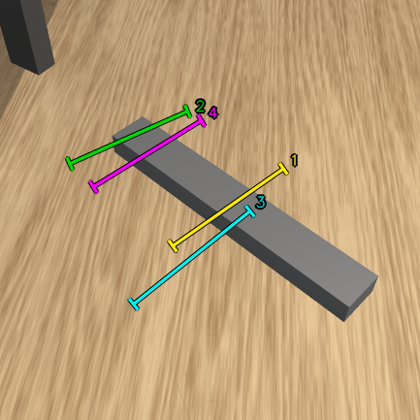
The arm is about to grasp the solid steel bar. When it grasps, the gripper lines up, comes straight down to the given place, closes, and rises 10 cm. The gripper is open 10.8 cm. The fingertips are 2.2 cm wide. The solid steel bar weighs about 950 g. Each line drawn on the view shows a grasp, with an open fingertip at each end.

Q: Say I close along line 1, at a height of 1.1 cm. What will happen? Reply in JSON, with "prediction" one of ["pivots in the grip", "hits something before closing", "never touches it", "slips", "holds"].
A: {"prediction": "holds"}
